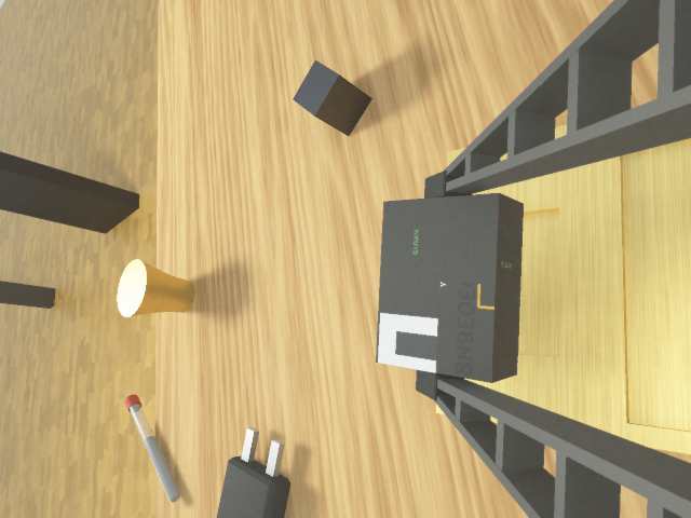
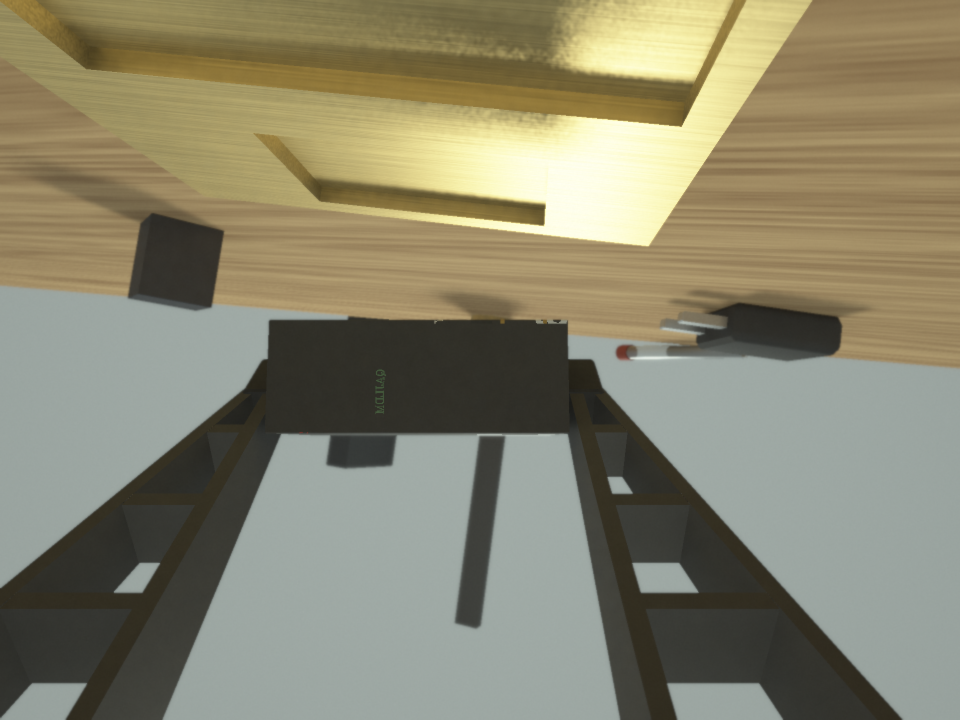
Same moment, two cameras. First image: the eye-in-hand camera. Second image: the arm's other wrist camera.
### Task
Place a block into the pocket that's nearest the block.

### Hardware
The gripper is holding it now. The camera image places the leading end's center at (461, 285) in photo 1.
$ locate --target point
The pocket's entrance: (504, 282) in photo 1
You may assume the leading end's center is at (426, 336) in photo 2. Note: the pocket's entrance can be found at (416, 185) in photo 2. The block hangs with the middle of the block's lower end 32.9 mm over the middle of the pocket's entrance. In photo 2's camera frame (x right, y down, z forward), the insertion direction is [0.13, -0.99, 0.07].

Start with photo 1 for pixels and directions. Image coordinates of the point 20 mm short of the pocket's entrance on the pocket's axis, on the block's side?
(483, 273)

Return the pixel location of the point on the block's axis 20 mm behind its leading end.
(434, 284)

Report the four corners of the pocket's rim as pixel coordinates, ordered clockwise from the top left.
(459, 220), (559, 207), (559, 357), (454, 350)

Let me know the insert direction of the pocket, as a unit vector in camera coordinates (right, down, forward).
[0.65, 0.20, 0.74]

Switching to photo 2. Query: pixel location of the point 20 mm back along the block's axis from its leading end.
(425, 427)

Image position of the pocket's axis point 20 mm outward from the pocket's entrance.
(403, 273)

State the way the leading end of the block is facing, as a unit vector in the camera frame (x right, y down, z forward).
[0.00, -0.99, 0.12]

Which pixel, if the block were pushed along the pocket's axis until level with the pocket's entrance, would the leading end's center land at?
(446, 191)

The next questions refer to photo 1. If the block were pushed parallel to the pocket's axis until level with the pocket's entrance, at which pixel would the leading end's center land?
(499, 298)

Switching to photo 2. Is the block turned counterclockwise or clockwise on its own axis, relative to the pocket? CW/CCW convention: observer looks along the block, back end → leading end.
clockwise

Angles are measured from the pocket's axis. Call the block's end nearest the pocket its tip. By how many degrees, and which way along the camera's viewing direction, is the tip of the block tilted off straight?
3° away from the camera

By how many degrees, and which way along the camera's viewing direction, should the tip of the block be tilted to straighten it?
3° toward the camera

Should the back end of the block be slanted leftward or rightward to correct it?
It should be slanted leftward.

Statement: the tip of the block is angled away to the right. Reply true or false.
false

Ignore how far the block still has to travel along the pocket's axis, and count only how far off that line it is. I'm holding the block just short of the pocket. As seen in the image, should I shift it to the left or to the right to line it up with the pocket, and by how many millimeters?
To the left, 6.8 mm

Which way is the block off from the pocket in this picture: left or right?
right

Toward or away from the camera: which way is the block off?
Away from the camera

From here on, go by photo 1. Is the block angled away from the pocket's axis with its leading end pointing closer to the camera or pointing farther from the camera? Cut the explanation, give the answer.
farther

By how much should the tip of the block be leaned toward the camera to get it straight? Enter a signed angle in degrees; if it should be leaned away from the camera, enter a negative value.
4°
